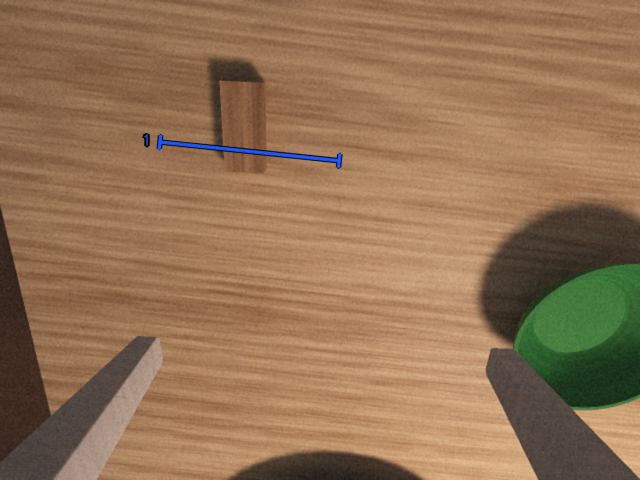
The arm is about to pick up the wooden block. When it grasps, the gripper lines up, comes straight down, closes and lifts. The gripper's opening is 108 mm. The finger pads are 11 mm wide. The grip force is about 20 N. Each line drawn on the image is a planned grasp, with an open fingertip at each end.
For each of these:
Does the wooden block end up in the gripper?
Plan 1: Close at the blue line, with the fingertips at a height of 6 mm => Yes
